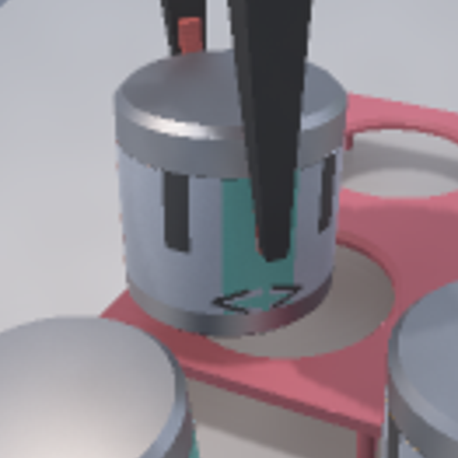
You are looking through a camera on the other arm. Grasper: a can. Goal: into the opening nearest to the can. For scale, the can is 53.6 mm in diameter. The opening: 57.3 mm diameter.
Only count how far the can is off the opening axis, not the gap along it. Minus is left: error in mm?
-16.0 mm
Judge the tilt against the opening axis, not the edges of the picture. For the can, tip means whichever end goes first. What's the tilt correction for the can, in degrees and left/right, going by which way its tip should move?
4° right
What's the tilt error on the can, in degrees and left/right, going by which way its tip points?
4° left
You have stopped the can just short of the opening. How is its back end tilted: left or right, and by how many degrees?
Right, 4°
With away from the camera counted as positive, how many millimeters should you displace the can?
5.2 mm
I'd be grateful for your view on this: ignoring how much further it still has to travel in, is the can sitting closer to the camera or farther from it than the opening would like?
closer
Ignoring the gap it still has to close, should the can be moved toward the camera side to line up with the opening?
No
